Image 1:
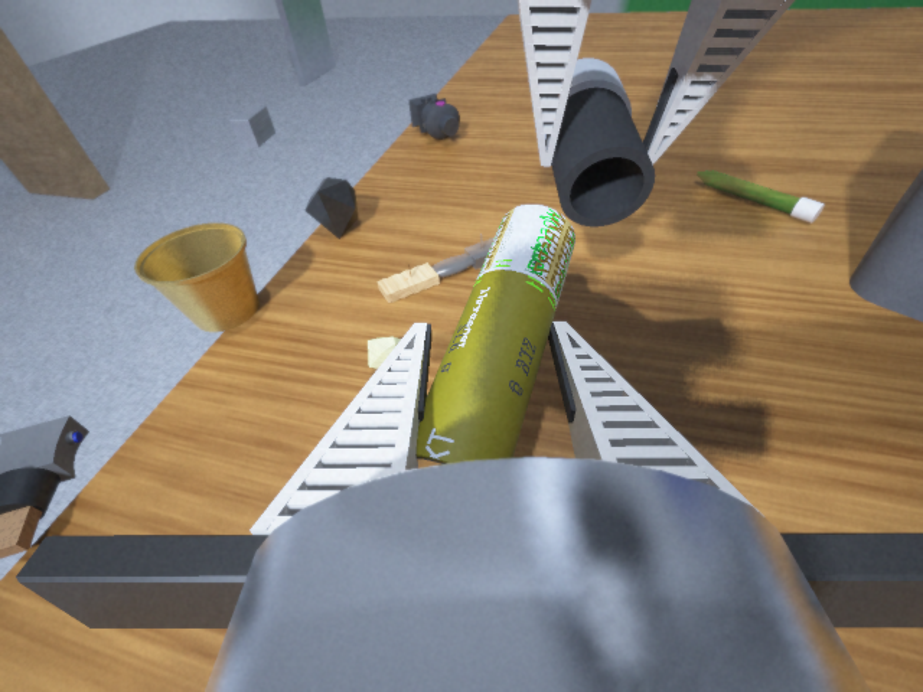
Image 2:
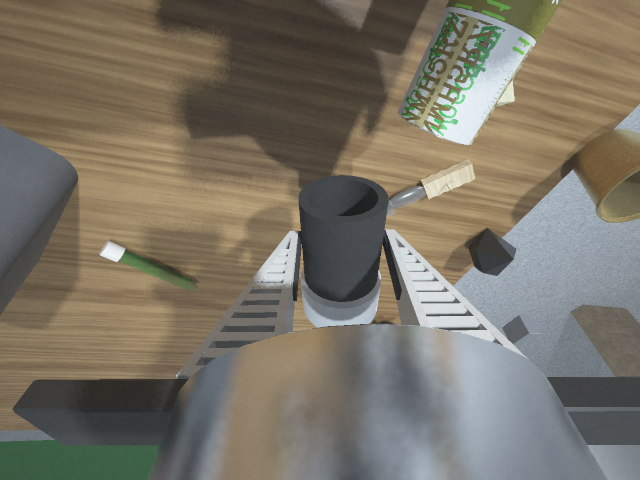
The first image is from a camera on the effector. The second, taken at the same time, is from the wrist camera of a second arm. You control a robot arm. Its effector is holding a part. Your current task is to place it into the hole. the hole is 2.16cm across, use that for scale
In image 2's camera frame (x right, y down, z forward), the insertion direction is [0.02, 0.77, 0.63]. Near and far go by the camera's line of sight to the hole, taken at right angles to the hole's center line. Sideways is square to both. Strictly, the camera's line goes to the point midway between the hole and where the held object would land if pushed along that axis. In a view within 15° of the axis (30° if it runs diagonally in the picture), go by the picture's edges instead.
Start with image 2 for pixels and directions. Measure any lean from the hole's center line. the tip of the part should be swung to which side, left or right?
right
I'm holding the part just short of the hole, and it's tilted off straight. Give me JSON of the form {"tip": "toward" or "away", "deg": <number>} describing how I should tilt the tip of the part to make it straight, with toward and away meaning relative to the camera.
{"tip": "away", "deg": 8}
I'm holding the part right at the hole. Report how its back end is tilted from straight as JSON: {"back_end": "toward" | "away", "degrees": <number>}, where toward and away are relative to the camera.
{"back_end": "away", "degrees": 8}
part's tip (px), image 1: (537, 235)
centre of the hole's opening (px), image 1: (606, 190)
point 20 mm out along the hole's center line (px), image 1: (620, 234)
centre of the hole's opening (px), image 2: (343, 196)
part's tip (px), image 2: (433, 128)
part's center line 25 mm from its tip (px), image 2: (493, 17)
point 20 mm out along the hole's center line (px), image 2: (345, 131)
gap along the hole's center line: 20.6 mm
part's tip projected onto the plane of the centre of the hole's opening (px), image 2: (418, 195)
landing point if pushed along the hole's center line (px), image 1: (529, 189)
